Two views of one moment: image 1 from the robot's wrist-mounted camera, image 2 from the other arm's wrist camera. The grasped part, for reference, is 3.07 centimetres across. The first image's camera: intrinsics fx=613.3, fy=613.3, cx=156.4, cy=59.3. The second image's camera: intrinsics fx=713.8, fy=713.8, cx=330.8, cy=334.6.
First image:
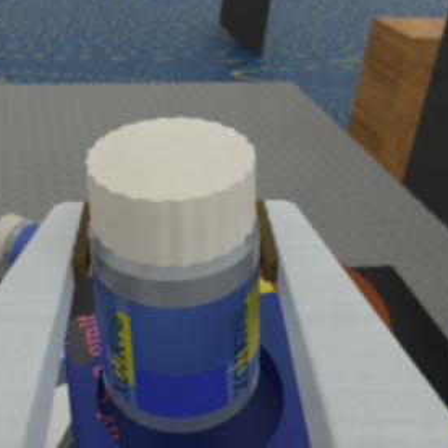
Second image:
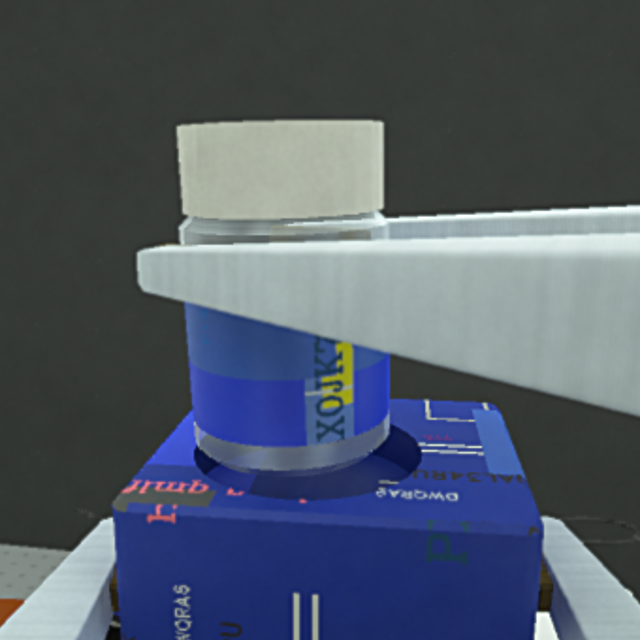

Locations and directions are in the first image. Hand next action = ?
It's lined up and straight, so slide it straight in.

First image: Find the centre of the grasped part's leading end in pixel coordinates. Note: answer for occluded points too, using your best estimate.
x=180, y=369

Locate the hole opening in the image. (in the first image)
x=189, y=384

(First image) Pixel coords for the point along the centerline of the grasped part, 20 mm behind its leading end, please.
x=176, y=288

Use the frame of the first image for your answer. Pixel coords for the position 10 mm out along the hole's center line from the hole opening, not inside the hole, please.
x=189, y=346

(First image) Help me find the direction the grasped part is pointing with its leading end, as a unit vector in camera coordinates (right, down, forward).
[0.05, 0.94, 0.34]

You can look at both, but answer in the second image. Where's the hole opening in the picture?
x=308, y=448

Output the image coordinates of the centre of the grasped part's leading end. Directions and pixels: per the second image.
x=293, y=439

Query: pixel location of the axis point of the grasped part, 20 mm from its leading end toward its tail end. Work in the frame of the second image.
x=288, y=318

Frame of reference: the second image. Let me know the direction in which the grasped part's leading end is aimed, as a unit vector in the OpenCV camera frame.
[0.02, 0.97, 0.25]

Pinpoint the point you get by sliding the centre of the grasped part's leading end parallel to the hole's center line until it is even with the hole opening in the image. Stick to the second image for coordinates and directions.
x=293, y=450

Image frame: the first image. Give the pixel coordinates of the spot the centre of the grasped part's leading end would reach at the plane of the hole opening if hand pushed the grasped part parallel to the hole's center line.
x=180, y=376

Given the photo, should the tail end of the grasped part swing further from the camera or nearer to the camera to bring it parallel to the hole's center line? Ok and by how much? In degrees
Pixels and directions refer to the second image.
1.0° further

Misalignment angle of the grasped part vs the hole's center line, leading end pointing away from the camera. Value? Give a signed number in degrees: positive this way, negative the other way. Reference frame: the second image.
1.0
